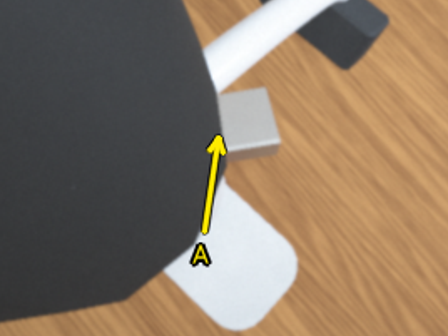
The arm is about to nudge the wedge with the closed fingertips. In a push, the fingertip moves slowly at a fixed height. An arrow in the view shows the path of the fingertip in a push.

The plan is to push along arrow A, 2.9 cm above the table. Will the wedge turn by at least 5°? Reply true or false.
true

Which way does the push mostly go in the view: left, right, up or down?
up

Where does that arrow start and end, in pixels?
From (204, 231) to (218, 138)
